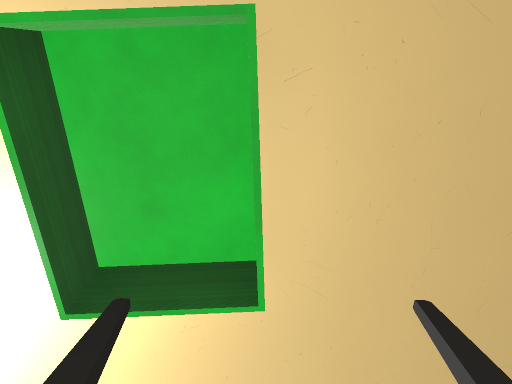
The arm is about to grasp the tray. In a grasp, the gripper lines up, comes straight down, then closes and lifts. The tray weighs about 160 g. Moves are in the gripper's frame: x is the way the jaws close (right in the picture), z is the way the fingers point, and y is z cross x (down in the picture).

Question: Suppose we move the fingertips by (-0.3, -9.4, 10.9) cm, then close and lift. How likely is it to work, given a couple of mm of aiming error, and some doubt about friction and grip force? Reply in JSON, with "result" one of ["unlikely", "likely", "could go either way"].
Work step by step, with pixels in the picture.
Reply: Open fingertips: (169, 23) and (352, 29)
Their height above the table: 1.5 cm
Way in: a finger hits the tray at (150, 17).
Answer: {"result": "unlikely"}

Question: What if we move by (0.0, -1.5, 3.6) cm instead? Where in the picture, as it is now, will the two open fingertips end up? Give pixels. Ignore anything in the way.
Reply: (153, 217) and (383, 219)

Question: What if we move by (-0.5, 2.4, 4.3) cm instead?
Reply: (152, 282) and (354, 283)

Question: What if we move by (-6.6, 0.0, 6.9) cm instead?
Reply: (44, 213) and (234, 215)
